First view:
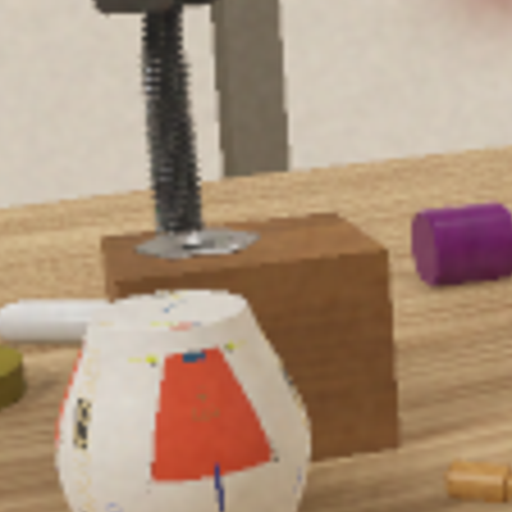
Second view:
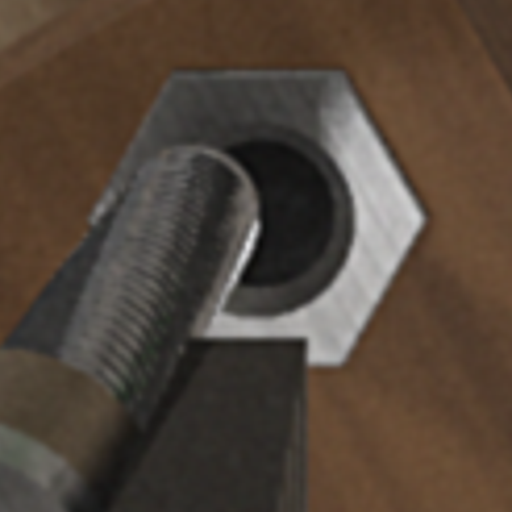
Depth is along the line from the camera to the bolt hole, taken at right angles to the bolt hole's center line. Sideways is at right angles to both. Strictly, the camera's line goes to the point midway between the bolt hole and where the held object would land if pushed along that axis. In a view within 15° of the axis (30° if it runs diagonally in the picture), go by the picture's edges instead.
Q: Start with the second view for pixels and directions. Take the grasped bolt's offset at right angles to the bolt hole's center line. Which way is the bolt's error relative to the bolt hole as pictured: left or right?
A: Left
